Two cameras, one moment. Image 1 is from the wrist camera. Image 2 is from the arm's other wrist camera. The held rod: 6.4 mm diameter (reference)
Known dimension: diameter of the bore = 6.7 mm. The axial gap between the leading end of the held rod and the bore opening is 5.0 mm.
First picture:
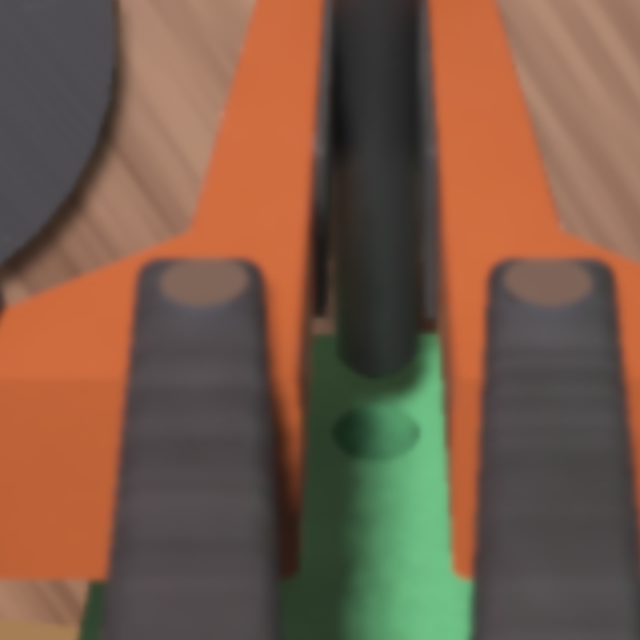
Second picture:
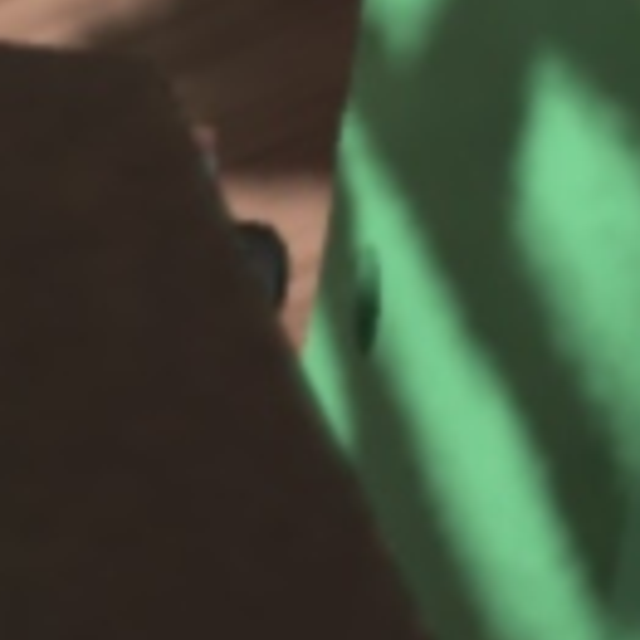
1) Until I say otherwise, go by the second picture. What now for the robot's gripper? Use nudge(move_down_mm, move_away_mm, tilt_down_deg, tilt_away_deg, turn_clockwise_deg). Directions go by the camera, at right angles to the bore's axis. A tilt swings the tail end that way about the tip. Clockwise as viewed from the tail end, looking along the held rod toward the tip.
nudge(0.7, -1.4, 0, 0, 0)
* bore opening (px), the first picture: (376, 432)
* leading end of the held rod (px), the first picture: (375, 360)
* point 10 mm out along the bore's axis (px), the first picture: (376, 312)
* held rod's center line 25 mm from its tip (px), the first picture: (375, 54)
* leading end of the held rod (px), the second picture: (282, 277)
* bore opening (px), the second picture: (367, 299)
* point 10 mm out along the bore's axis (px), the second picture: (204, 280)
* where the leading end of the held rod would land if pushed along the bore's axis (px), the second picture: (362, 287)
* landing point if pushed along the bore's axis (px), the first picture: (376, 419)
